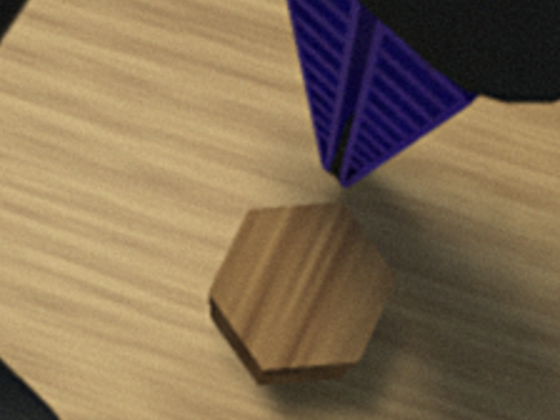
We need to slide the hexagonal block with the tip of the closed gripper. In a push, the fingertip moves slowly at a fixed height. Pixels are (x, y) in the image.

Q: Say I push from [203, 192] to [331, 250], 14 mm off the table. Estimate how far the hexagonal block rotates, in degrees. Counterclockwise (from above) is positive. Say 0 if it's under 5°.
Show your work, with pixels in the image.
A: In the image, it goes mostly right.
The center of mass is at [297, 299].
The push's line passes above the center of mass.
Pushing right, above the center of mass, turns it clockwise.
Answer: -39
